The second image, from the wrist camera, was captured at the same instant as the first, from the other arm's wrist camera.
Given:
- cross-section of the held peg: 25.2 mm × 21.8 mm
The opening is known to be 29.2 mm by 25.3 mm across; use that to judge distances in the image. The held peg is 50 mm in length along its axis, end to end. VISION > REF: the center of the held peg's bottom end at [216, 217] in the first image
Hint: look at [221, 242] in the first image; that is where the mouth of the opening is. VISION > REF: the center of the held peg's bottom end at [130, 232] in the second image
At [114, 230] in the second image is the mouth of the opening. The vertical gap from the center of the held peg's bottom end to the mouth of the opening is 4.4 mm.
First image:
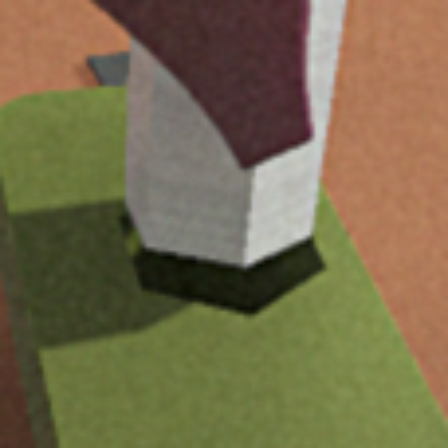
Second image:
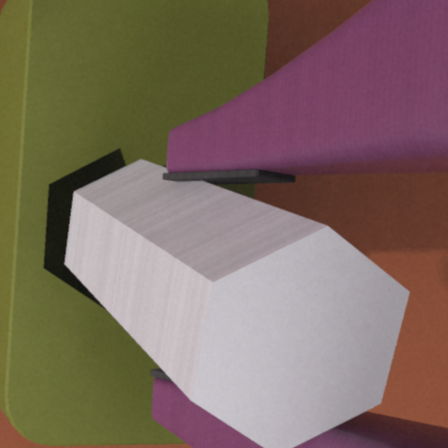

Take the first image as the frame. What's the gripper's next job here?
Swing the held peg's back end 11° closer to the camera, pivoting on its tip. Then slide it straight in.
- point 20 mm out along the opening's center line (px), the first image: [237, 114]
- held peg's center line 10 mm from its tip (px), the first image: [222, 145]
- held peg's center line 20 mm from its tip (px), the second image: [179, 264]
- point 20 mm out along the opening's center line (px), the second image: [165, 236]
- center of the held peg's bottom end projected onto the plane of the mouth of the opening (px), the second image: [120, 230]
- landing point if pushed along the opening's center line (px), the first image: [213, 243]
